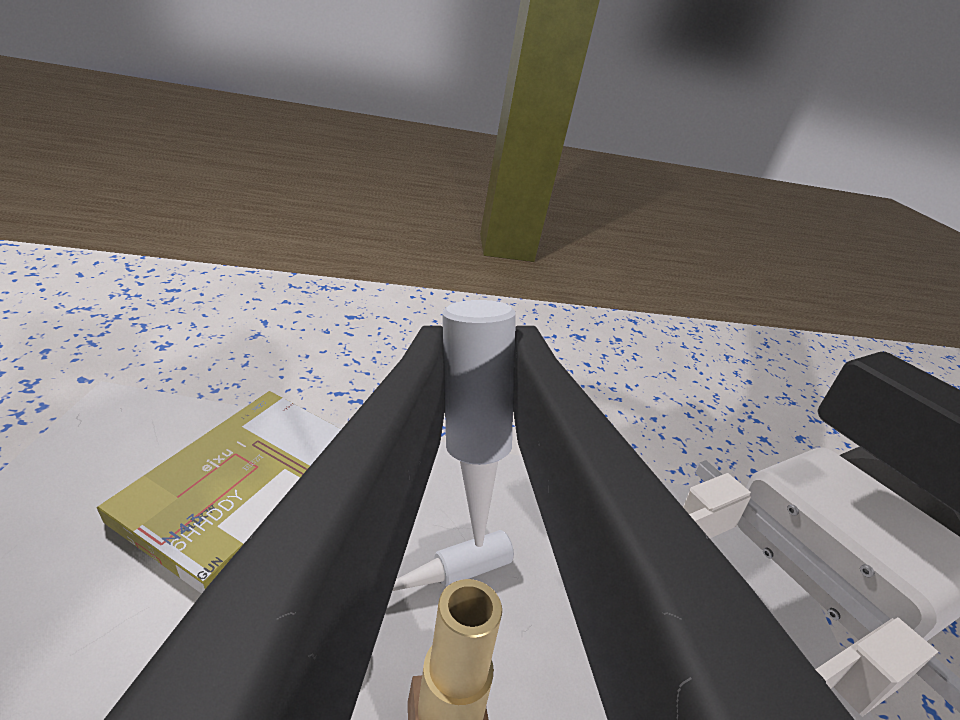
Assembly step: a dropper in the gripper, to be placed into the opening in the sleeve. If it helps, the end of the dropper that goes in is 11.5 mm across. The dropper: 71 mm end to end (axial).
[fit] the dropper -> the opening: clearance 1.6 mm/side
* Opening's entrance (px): (470, 605)
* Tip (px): (479, 544)
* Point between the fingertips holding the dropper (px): (479, 366)
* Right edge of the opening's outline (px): (492, 610)
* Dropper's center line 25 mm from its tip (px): (479, 470)
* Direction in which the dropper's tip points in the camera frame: [0.00, 0.93, 0.36]
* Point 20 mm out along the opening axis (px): (478, 562)
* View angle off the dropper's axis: 48.6 degrees
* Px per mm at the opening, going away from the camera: 2.7
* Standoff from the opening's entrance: 30.7 mm

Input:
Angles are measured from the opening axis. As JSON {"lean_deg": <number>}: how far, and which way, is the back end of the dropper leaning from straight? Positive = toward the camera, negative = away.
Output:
{"lean_deg": -4.8}

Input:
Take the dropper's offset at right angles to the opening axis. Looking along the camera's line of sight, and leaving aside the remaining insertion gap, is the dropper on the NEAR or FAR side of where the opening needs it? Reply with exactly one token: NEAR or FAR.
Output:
NEAR

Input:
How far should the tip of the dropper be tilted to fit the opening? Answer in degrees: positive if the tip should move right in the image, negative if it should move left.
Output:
-8.4°

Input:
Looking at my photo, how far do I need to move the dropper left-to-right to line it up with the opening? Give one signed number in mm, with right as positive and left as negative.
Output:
+0.9 mm

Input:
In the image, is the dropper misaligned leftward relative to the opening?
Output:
Yes
